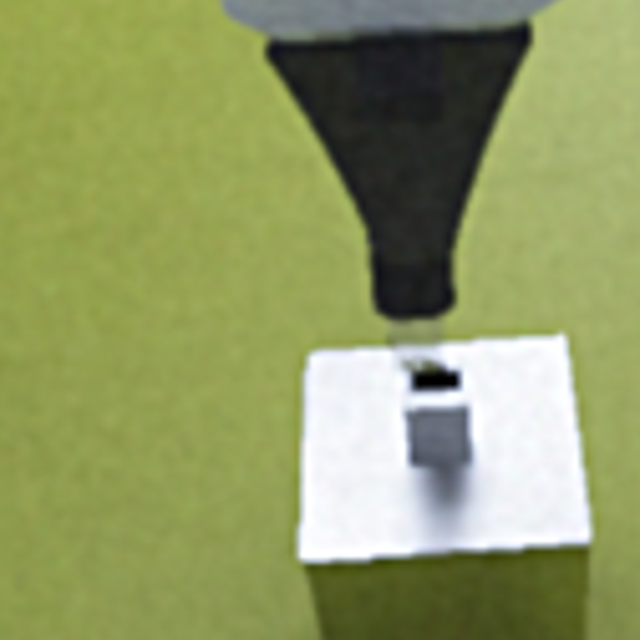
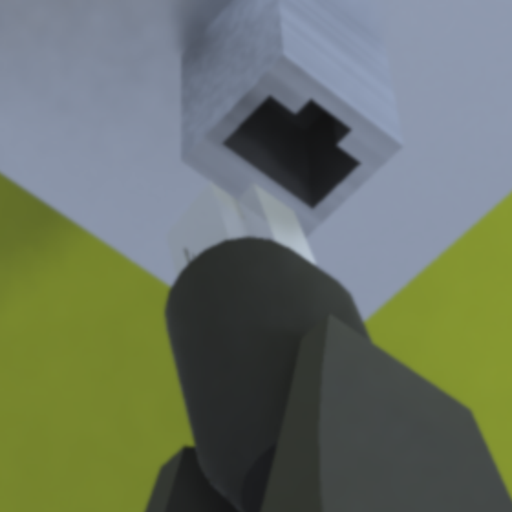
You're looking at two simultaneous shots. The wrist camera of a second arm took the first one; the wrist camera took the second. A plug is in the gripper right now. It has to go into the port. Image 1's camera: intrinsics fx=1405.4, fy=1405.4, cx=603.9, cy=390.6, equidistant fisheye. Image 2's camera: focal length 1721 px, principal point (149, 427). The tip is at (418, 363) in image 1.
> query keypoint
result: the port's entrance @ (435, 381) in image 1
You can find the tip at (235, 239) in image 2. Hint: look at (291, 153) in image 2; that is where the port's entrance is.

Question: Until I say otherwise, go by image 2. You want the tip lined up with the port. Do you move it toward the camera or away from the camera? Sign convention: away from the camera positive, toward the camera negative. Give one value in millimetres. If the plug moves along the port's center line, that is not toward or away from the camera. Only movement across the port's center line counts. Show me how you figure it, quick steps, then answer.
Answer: Image 2: tip at (235, 239), port at (291, 153)
Image 1: tip at (418, 363), port at (435, 381)
Let g be the gap along the axis, d the offset away from image 2's camera, and s the offset to the right in image 2
s ≈ -5.9 mm
In image 2 it looks 7.4 mm out along the axis: 0.53 g + 0.85 d + 0.03 s = 7.4
In image 1 it looks 4.3 mm out along the axis: 0.69 g - 0.53 d + 0.5 s = 4.3
Solving: g = 11.7 mm, d = 1.6 mm
Final answer: -1.6

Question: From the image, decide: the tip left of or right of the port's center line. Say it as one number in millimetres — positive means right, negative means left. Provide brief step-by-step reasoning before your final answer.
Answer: Tip at (235, 239), port at (291, 153)
Gap along the axis ≈ 11.7 mm
Pushed straight in, it lands at (232, 171)
Its miss has a component of 60.5 px left
Scale that way ≈ 10.22 px/mm
Offset = 60.5 / 10.22 = 5.9 mm
Final answer: -5.9

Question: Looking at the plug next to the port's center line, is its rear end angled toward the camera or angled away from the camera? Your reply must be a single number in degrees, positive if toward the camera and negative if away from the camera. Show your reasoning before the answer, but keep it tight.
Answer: Tip at (235, 239)
20 mm back along its center line: (272, 346)
If it were straight, that would be at (241, 375)
The difference has a component of 23.4 px toward the camera
At about 9.25 px/mm, that's 23.4 / 9.25 = 2.5 mm
Its rear end leans asin(2.5 / 20) = 7° that way, so its tip points away from the camera
Final answer: 7

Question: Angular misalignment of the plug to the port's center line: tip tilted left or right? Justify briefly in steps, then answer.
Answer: Tip at (235, 239)
20 mm back along its center line: (272, 346)
If it were straight, that would be at (241, 375)
The difference has a component of 32.8 px right
At about 11.9 px/mm, that's 32.8 / 11.9 = 2.8 mm
Its rear end leans asin(2.8 / 20) = 8° that way, so its tip points left
Final answer: left

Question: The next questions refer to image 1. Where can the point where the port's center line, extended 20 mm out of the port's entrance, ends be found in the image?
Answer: (430, 317)

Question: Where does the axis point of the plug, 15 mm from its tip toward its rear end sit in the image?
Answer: (414, 304)

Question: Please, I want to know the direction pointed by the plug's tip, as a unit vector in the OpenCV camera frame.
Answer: [-0.02, 0.81, 0.59]

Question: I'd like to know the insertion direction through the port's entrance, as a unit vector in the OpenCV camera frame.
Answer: [-0.03, 0.68, 0.73]

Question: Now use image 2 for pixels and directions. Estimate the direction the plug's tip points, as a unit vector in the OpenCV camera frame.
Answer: [-0.11, -0.54, 0.83]

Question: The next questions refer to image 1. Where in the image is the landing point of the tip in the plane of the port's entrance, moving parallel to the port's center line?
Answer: (422, 399)
